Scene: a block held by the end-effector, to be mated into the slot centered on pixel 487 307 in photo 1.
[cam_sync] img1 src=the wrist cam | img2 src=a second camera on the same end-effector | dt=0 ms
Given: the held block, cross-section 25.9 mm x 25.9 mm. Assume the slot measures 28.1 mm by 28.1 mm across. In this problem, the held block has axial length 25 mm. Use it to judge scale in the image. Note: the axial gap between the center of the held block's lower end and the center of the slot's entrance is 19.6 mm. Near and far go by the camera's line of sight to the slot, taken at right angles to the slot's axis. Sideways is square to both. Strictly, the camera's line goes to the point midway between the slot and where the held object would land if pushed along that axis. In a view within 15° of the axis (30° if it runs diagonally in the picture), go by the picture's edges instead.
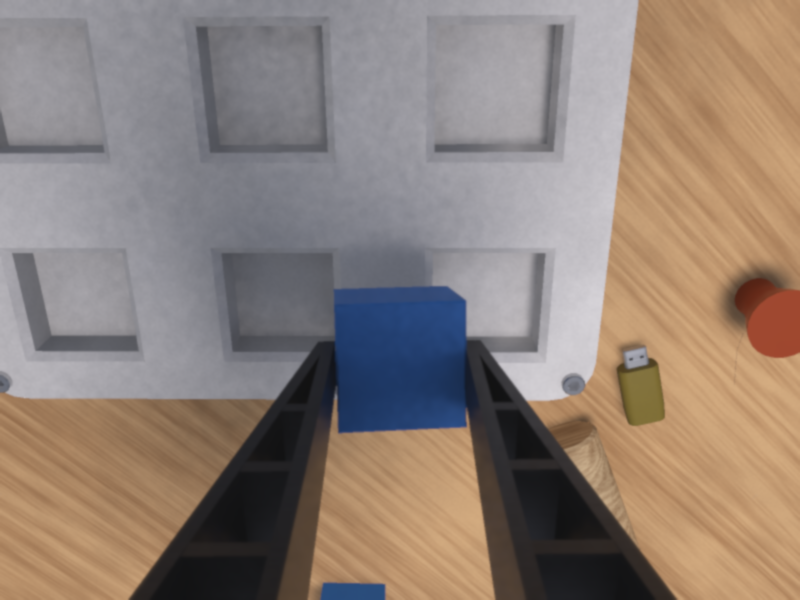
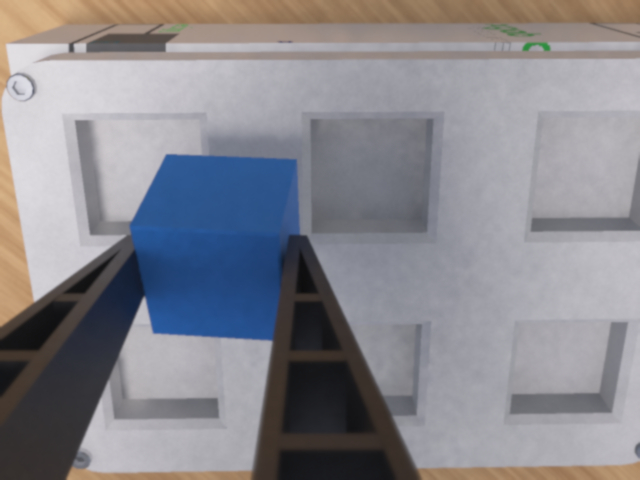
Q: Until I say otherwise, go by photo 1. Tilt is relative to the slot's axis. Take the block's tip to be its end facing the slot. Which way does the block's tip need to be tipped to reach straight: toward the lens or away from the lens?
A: Toward the lens, by 15°.

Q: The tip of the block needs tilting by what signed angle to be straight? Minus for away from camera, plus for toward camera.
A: +15°

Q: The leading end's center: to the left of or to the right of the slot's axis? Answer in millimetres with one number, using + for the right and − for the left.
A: -24

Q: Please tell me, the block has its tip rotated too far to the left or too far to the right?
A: Too far to the left.

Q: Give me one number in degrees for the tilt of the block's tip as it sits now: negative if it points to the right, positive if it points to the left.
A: +8°
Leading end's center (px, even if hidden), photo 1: (391, 342)
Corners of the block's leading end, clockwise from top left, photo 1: (335, 290), (444, 287), (445, 392), (338, 397)
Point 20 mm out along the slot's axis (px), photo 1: (495, 343)
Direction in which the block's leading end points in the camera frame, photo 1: [-0.09, -0.14, 0.99]
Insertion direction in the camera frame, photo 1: [0.02, -0.40, 0.92]
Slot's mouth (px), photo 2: (141, 181)
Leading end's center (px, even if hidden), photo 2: (237, 209)
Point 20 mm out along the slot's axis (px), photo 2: (120, 211)
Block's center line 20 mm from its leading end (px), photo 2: (216, 271)
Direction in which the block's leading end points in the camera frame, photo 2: [0.09, -0.61, 0.79]
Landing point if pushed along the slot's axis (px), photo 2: (244, 180)
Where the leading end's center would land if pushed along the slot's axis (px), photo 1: (393, 307)

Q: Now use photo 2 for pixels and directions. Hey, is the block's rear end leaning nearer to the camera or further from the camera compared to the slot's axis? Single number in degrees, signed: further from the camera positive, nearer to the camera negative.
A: 17
